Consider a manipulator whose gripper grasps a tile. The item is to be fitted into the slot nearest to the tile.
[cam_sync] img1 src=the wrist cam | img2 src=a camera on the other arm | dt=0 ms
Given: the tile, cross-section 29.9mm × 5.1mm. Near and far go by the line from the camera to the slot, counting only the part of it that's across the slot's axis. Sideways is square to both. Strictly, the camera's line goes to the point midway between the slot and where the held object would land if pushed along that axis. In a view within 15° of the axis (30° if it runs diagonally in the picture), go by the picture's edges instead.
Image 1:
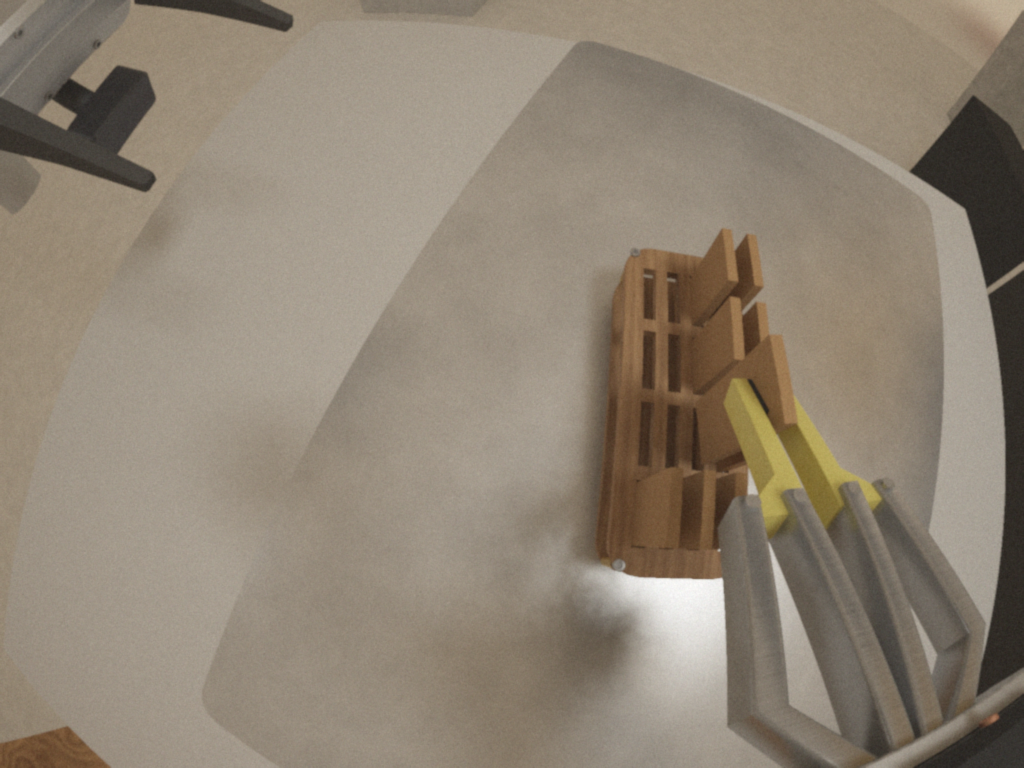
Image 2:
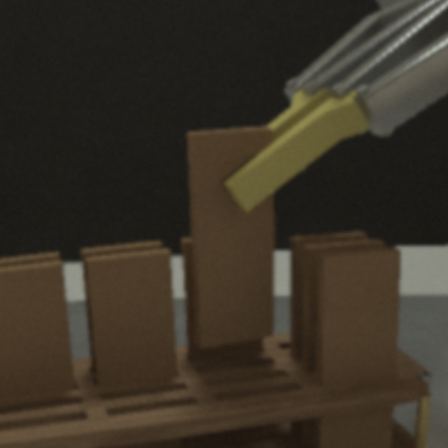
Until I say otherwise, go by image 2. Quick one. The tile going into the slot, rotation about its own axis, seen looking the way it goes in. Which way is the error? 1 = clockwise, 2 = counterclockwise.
2

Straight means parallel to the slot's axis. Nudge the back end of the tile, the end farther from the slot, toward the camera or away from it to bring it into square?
Away from it

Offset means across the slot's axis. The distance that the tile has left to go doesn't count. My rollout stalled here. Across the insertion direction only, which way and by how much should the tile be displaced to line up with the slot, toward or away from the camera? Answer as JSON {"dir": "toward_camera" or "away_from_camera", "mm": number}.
{"dir": "away_from_camera", "mm": 1.9}

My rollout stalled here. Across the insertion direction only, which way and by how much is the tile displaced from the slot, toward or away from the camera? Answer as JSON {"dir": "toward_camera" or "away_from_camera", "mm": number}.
{"dir": "toward_camera", "mm": 1.9}

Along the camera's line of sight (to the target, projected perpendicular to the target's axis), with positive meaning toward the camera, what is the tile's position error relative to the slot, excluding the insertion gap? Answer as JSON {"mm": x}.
{"mm": 1.9}
